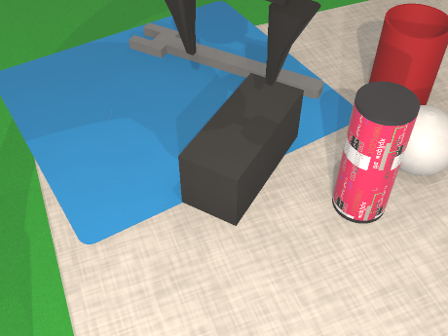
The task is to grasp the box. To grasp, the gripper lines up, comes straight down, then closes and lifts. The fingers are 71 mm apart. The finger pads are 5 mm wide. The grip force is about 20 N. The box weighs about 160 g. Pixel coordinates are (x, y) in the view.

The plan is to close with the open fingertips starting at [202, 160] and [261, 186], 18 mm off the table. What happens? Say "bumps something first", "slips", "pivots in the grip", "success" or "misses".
success
